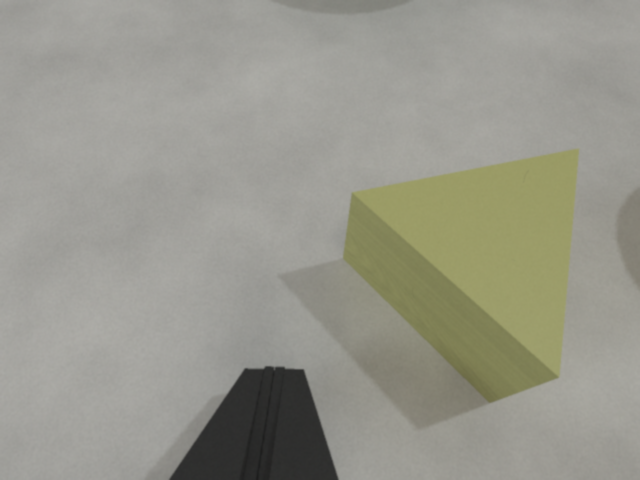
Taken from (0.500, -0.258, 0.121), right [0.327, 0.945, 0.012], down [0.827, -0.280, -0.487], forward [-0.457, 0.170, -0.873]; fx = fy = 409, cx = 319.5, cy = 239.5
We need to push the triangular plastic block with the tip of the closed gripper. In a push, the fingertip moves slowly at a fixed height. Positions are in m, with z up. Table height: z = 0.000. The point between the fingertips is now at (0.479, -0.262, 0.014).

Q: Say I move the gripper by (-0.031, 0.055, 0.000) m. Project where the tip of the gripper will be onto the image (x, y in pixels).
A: (418, 225)

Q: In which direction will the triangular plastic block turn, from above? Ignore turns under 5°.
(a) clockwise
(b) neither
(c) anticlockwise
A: a
